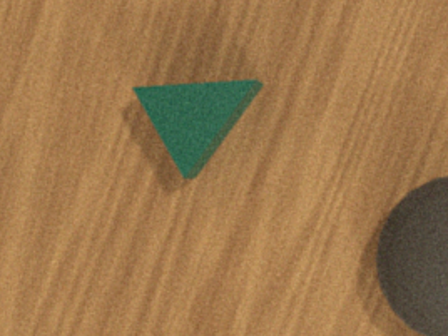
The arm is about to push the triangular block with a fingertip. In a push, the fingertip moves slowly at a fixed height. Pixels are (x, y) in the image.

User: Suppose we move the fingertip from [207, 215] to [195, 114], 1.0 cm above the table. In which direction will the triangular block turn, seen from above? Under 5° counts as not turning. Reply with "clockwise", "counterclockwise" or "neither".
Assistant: clockwise
